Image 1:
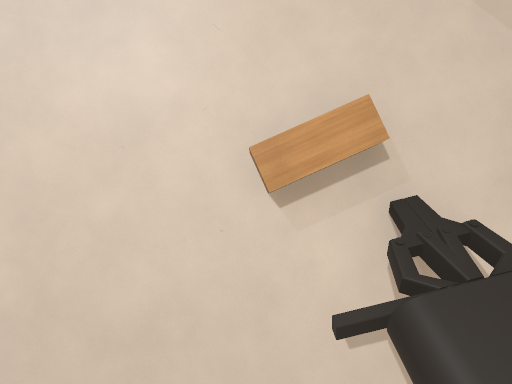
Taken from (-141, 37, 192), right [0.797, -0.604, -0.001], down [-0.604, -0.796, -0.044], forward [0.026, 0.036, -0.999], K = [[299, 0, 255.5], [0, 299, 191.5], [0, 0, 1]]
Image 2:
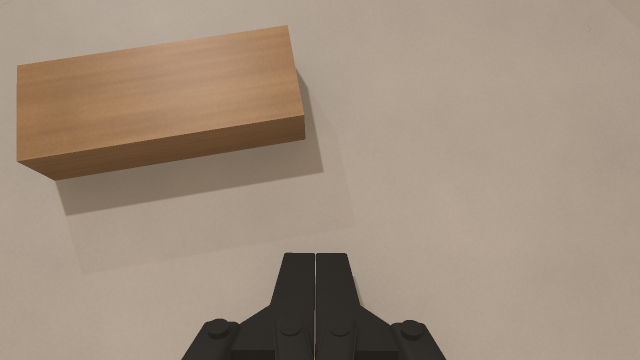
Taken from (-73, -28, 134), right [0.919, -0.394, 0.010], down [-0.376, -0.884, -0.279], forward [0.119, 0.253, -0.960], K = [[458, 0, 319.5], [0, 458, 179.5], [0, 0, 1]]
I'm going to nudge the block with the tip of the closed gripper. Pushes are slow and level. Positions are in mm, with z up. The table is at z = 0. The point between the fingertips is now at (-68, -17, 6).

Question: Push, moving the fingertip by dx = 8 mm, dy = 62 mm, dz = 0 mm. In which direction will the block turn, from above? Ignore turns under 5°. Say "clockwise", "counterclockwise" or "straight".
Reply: counterclockwise
